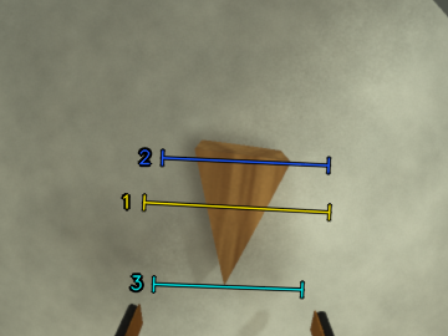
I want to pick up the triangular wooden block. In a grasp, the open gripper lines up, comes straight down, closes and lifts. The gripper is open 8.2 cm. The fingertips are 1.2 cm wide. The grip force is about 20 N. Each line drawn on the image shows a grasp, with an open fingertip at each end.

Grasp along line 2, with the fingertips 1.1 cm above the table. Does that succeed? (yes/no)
yes
